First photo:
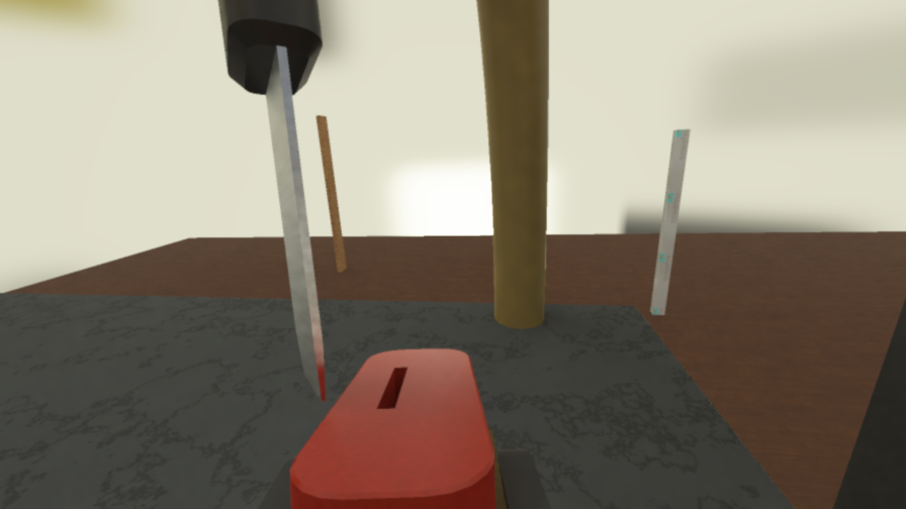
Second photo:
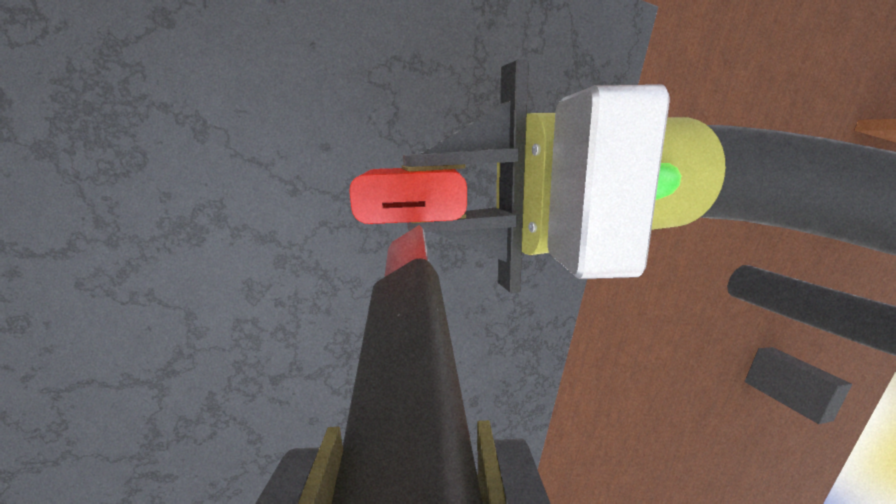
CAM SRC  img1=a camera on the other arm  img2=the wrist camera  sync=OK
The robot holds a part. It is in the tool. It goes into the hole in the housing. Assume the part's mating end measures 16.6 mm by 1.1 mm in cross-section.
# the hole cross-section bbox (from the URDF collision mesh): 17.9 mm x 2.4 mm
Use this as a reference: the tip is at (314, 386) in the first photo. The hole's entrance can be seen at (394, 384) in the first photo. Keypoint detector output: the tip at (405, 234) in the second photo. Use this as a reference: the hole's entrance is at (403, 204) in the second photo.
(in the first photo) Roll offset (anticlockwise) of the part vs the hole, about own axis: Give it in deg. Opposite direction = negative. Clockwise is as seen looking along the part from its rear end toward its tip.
30
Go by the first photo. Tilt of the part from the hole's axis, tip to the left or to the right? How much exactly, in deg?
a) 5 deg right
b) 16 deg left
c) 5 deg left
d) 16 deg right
a
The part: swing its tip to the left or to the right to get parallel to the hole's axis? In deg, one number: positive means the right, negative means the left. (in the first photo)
-5
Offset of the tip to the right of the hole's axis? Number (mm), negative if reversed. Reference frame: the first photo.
-12.0
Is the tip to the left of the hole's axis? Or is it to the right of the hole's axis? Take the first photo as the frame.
Left
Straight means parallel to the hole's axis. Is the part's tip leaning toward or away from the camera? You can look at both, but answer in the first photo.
It's leaning away from the camera.
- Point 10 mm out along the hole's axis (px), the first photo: (392, 320)
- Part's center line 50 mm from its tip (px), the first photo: (272, 53)
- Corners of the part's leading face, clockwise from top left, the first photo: (304, 374), (307, 373), (325, 400), (321, 401)
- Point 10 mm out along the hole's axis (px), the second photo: (402, 209)
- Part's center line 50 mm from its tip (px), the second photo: (405, 286)
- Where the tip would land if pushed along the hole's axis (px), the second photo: (405, 233)
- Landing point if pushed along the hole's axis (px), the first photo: (314, 387)
